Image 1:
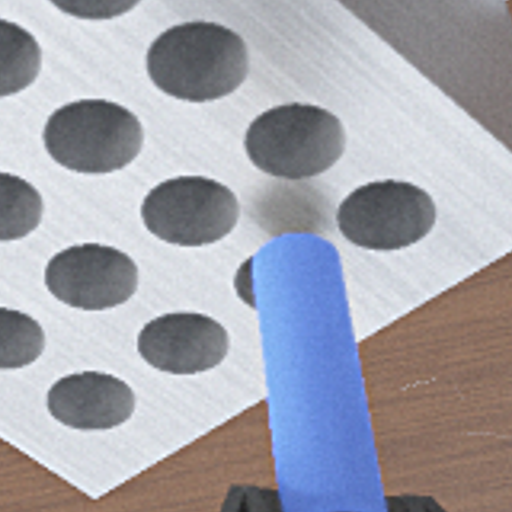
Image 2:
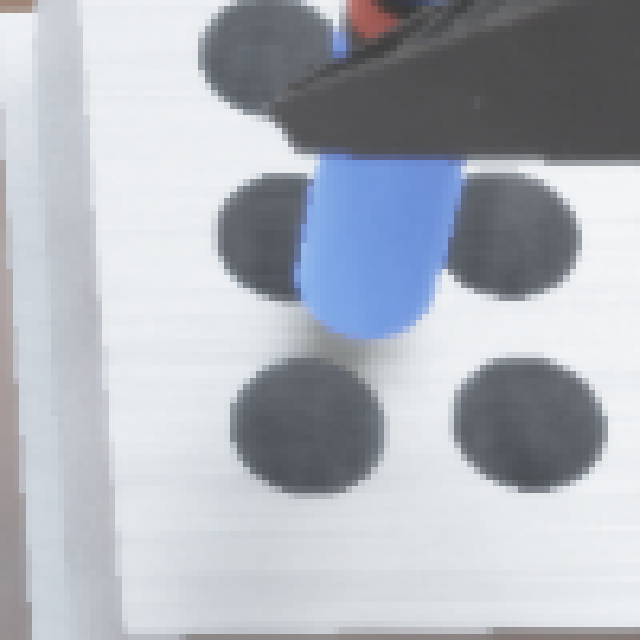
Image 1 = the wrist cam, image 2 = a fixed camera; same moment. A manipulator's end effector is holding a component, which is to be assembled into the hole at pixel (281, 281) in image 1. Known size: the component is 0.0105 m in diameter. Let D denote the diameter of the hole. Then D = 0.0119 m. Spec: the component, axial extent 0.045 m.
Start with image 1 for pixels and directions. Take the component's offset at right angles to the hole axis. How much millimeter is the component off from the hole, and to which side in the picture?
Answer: 2 mm to the right
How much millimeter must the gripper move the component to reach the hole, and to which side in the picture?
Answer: 2 mm to the left
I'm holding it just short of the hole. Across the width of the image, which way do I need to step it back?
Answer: To the left.
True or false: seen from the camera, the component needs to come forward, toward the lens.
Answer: False
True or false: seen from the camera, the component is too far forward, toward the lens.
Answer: True
